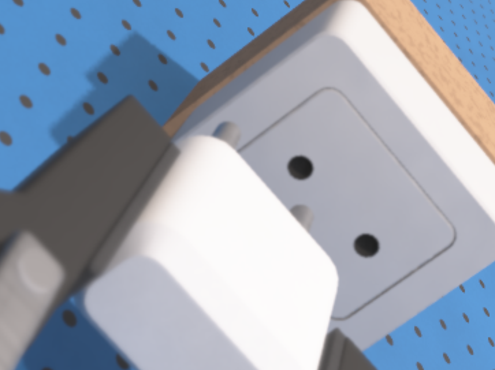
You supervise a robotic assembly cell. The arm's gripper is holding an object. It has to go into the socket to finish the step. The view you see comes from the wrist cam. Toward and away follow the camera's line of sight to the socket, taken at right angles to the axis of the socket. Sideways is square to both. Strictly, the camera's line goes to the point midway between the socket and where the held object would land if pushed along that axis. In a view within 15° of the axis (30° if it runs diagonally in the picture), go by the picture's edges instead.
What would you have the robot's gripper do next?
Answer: Shift the object 13.2 mm to the right and 7.1 mm further from the camera. Then guide it straight in.
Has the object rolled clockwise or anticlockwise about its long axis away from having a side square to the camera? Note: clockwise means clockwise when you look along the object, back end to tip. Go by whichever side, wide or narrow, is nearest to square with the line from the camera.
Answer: clockwise
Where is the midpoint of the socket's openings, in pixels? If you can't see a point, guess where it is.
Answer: [333, 206]
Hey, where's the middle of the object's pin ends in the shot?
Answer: [265, 173]
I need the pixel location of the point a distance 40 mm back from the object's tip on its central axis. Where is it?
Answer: [200, 318]
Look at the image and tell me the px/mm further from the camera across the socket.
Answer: 5.1
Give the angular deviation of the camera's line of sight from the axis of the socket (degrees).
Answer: 29.1 degrees
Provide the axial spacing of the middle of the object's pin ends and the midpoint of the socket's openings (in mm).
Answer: 11.3 mm
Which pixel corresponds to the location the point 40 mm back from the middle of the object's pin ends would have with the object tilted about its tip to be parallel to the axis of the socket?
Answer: [195, 311]
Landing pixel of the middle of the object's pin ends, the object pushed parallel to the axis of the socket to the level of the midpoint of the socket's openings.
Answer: [280, 145]
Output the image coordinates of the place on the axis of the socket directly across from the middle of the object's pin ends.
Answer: [322, 238]
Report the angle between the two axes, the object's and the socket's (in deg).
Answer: 1.7 degrees
